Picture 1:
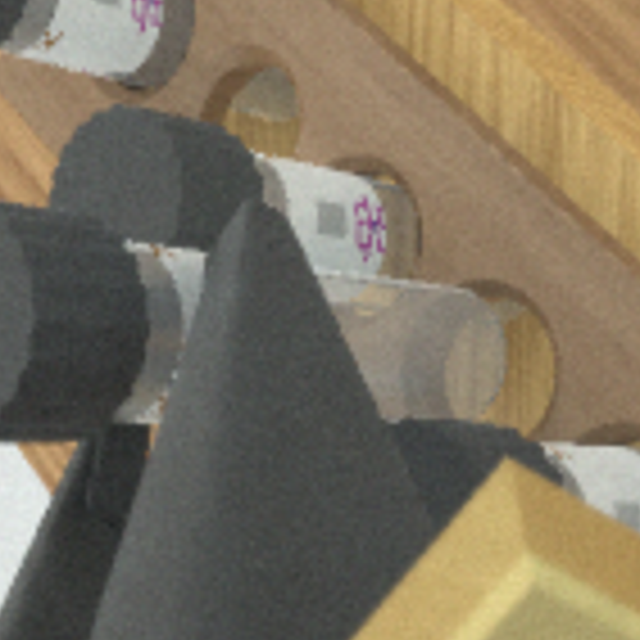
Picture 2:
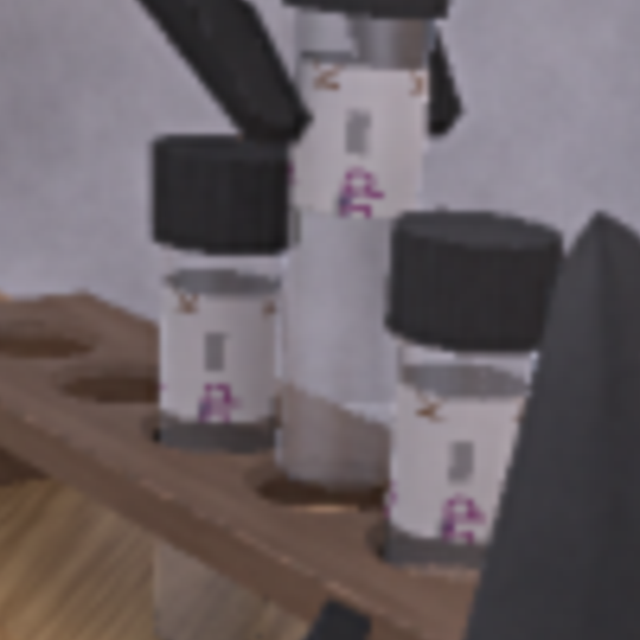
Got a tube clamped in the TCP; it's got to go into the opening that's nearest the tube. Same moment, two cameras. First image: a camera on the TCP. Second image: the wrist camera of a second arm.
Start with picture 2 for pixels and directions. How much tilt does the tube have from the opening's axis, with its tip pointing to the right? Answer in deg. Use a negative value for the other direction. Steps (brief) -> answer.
Tip at (340, 471)
50 mm back along its center line: (361, 84)
If it were straight, that would be at (365, 85)
The difference has a component of 3.6 px to the left
At about 8.28 px/mm, that's 3.6 / 8.28 = 0.4 mm
Its rear end leans asin(0.4 / 50) = 0° that way
So: 0
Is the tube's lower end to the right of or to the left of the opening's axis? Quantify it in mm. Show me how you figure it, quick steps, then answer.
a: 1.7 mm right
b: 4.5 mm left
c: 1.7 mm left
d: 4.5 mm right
Tip at (340, 471), opening at (326, 483)
Gap along the axis ≈ 2.5 mm
Pushed straight in, it lands at (338, 488)
Its miss has a component of 13.1 px to the right
Scale that way ≈ 7.63 px/mm
Offset = 13.1 / 7.63 = 1.7 mm
So: a
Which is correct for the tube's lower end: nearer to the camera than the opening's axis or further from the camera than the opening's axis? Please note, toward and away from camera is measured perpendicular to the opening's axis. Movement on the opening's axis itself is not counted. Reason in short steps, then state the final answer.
Picture 2: tip at (340, 471), opening at (326, 483)
Picture 1: tip at (451, 357), opening at (478, 372)
Let g be the gap along the axis, d the offset away from picture 2's camera, and s the offset to the right in picture 2
s ≈ 1.7 mm
In picture 2 it looks 1.7 mm out along the axis: 0.94 g + 0.34 d = 1.7
In picture 1 it looks -1.4 mm across the axis (down is positive): 0.97 d + 0.26 s = -1.4
Solving: g = 2.5 mm, d = -1.9 mm
So: nearer
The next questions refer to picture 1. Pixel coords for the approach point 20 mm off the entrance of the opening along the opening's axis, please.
(371, 363)
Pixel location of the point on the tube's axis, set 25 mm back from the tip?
(313, 347)
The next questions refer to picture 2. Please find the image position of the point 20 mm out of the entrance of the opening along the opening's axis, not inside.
(335, 337)
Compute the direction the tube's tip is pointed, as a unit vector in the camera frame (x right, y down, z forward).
[-0.10, 0.94, 0.33]
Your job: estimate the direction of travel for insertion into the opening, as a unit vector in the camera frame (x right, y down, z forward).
[-0.11, 0.93, 0.35]
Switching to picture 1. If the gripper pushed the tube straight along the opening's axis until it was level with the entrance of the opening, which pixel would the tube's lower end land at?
(463, 359)
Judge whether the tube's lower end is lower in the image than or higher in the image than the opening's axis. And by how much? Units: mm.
higher, 1.4 mm
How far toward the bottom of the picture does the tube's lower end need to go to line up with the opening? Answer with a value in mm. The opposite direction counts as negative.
1.4
